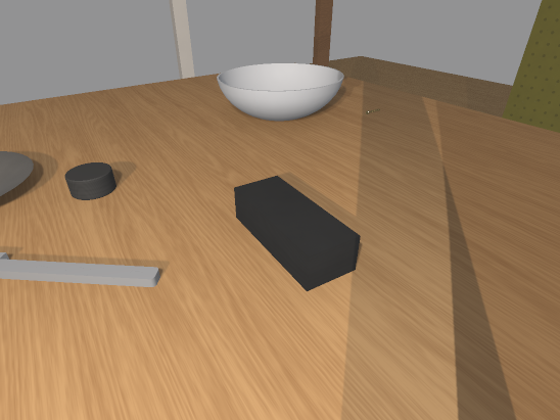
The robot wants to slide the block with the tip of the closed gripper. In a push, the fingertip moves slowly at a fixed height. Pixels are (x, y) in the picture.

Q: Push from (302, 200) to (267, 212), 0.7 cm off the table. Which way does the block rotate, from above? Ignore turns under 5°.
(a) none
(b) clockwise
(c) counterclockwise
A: c
